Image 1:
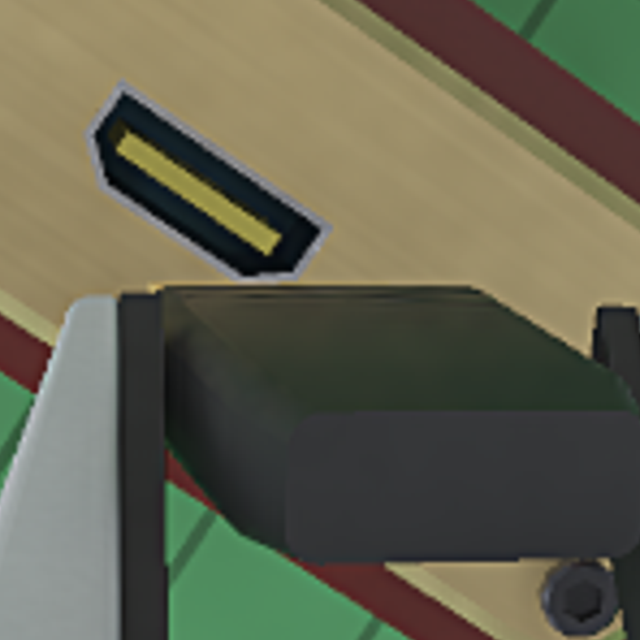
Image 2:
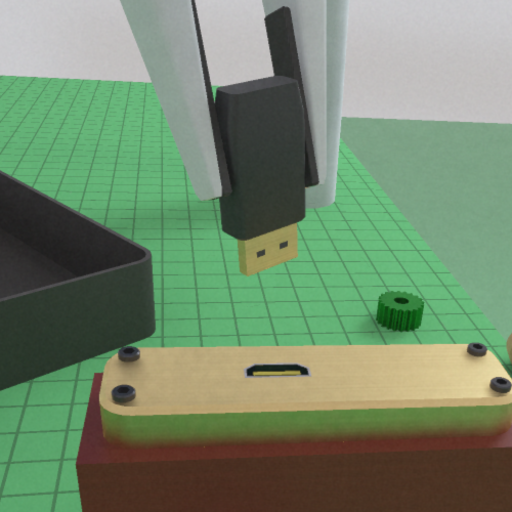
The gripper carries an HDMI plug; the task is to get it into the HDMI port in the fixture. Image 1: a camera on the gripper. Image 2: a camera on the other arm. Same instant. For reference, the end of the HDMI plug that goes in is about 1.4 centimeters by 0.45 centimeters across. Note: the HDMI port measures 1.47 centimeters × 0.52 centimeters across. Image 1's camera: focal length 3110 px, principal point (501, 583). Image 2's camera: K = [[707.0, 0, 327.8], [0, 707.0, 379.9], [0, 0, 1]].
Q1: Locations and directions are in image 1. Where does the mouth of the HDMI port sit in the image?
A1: (199, 195)
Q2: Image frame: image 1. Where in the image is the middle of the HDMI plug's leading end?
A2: (278, 325)
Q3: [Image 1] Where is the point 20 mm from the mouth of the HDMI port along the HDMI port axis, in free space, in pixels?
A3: (233, 247)
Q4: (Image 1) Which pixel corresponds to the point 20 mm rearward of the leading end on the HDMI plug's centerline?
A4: (370, 402)
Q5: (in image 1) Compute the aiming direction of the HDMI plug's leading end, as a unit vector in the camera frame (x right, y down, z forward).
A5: [-0.28, -0.26, 0.92]
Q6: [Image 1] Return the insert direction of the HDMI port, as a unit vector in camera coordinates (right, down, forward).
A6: [-0.18, -0.26, 0.95]
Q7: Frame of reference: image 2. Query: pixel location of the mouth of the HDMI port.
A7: (277, 370)
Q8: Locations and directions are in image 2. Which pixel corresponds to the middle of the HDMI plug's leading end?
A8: (266, 263)
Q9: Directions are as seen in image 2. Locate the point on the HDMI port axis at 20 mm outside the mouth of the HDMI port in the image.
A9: (280, 294)
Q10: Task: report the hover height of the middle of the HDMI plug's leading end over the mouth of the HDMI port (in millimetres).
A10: 26.5 mm
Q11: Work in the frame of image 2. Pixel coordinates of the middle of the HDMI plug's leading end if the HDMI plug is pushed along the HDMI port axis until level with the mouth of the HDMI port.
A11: (263, 366)
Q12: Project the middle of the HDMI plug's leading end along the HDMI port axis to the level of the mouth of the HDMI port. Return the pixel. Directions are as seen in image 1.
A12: (228, 247)
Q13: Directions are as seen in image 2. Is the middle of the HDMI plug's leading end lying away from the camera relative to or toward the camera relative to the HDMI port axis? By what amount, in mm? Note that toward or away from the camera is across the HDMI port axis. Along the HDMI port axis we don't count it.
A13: Away, 1.2 mm
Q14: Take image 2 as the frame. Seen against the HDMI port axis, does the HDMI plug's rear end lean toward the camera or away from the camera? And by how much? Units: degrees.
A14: Toward, 4°
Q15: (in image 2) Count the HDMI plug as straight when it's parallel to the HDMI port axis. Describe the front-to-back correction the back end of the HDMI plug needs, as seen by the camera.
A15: Leaning away from the camera
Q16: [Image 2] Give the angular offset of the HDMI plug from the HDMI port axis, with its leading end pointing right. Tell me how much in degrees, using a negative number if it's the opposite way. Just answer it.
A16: 4
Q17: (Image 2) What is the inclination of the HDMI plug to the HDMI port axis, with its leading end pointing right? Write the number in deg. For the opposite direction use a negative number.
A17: 4
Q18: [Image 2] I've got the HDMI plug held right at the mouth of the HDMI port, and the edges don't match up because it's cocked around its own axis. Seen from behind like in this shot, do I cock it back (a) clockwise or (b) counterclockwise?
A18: a
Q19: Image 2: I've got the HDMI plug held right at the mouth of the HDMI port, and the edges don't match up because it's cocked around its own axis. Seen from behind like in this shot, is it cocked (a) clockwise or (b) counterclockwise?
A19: b
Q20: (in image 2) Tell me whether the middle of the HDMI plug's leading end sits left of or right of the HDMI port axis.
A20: Left
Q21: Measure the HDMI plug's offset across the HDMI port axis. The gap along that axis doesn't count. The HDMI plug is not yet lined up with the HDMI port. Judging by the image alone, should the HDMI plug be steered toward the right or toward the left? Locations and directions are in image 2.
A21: Toward the right
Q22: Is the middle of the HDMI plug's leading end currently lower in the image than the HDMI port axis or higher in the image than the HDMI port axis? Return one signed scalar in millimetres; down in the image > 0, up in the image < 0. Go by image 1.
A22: 3.2
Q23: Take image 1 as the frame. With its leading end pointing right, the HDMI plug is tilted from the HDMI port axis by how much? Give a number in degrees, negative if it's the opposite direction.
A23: -6
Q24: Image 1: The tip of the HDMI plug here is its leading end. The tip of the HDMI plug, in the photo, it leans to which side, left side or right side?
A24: left
